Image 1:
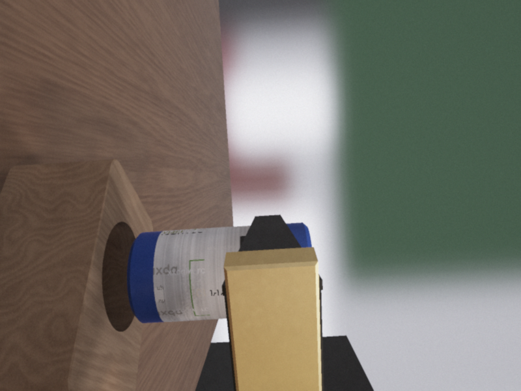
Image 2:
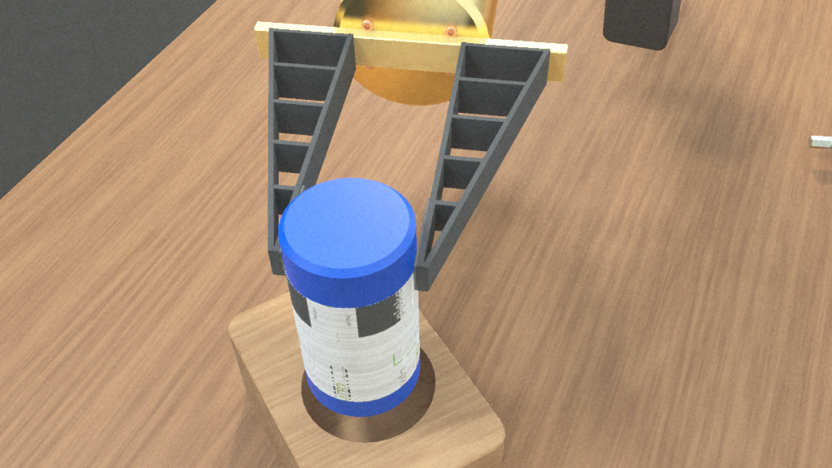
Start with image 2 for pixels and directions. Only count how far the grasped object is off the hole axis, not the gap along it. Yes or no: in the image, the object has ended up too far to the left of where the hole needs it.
Yes
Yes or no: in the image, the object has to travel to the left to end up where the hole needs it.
No
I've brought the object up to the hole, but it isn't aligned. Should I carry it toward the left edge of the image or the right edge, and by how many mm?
The right edge, 1.3 mm
